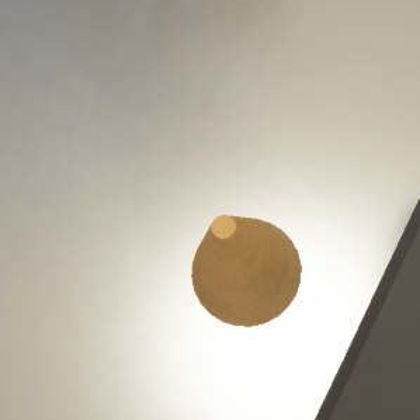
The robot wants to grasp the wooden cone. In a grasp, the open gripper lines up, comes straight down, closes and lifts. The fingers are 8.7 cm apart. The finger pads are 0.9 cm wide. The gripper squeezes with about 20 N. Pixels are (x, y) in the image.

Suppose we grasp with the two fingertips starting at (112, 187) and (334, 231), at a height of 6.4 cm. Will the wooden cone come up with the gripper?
No
